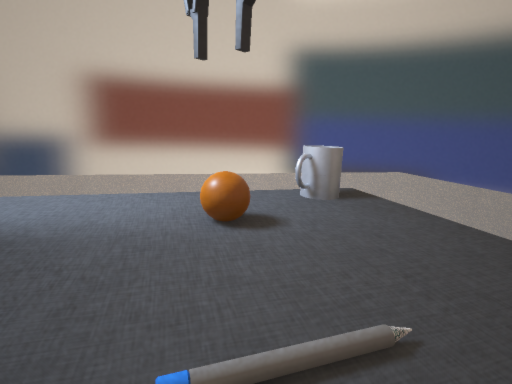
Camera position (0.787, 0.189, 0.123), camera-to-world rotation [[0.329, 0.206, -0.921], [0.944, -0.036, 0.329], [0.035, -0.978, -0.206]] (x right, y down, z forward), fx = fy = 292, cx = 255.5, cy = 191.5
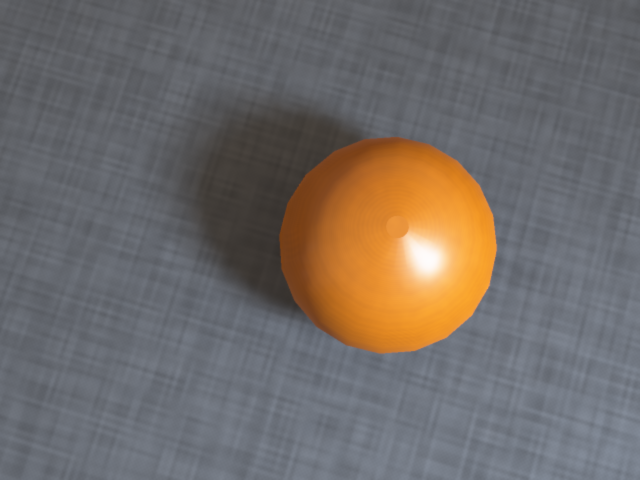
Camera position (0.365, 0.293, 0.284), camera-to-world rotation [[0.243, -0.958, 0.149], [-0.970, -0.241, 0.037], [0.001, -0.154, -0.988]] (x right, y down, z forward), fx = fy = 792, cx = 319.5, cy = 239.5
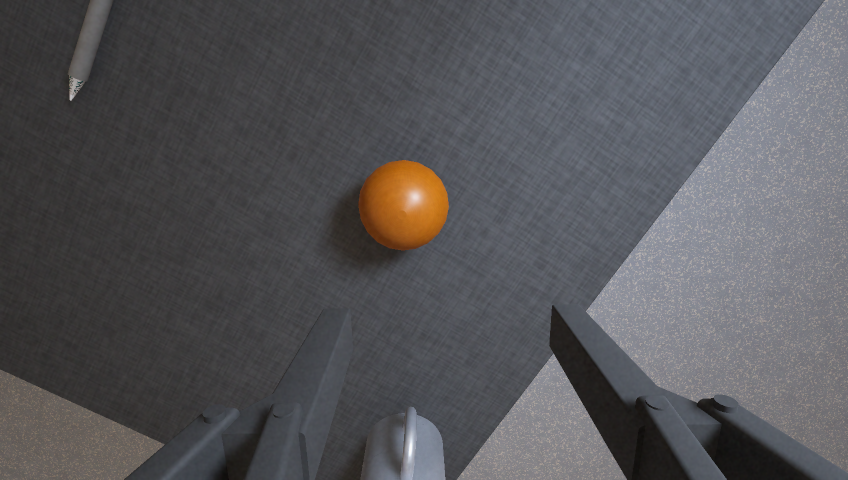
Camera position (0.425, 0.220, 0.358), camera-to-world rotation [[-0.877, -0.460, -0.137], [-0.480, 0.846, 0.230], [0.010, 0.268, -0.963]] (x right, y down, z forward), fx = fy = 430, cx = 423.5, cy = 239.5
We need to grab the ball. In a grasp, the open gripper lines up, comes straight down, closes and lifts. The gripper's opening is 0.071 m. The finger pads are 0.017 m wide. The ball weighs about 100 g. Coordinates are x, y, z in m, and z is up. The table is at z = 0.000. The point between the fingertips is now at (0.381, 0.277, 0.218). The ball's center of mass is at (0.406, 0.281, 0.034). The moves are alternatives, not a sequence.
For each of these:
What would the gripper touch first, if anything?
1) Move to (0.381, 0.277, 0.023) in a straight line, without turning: The ball
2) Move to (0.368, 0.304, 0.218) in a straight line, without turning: Nothing
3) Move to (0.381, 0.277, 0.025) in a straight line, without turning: The ball
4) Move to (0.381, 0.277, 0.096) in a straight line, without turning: Nothing
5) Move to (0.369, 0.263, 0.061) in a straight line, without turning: The ball
